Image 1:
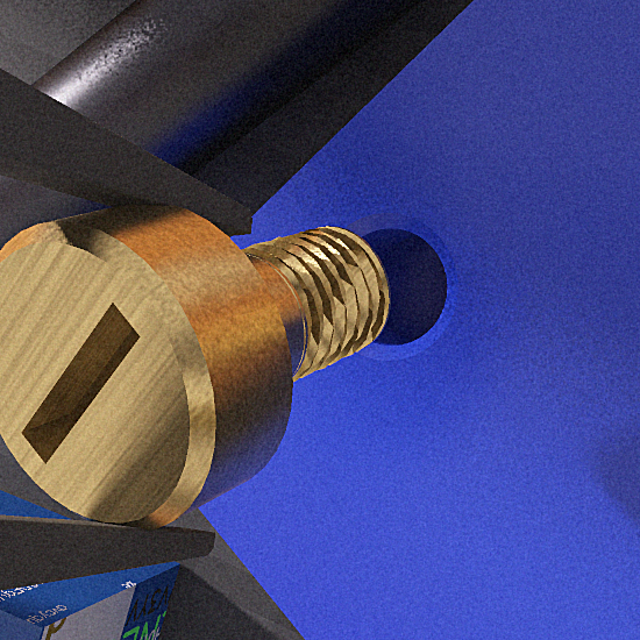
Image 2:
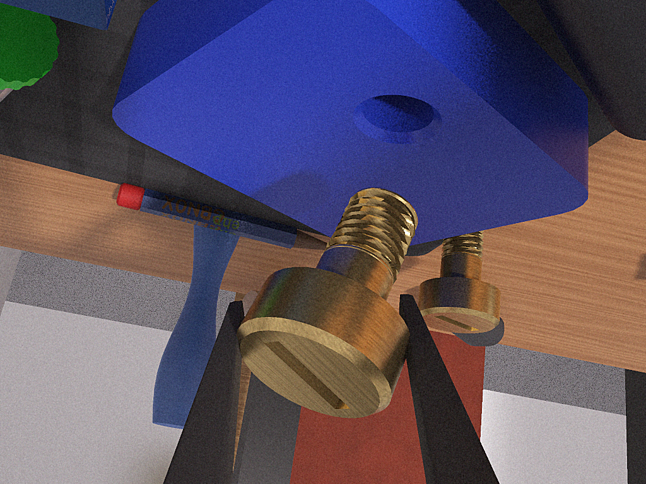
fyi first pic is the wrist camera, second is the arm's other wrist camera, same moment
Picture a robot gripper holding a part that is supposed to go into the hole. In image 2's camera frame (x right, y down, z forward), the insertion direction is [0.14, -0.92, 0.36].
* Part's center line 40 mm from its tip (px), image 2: (313, 364)
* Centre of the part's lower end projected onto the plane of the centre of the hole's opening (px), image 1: (391, 290)
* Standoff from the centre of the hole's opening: 22.8 mm
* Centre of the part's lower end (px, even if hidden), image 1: (339, 288)
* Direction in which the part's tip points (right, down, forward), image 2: [0.38, -0.72, 0.58]
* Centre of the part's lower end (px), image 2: (384, 212)
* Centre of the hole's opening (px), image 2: (397, 120)
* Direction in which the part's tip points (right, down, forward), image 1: [0.50, -0.32, 0.81]
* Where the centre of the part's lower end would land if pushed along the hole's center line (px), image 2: (395, 122)
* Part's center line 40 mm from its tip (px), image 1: (97, 379)
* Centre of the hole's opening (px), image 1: (386, 287)
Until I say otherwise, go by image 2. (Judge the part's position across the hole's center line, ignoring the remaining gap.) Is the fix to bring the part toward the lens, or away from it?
Toward the lens, 0.7 mm.
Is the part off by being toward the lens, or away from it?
Away from the lens, 0.7 mm.
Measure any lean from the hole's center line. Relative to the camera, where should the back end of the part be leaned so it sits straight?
Away from the camera
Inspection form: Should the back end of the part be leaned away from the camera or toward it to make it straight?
The back end should be leaned 17° away from the camera.
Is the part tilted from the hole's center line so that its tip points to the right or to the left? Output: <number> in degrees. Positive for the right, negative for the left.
14
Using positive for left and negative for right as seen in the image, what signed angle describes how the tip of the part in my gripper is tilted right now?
-14°
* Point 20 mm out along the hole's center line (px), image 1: (341, 285)
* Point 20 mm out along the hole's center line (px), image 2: (387, 199)
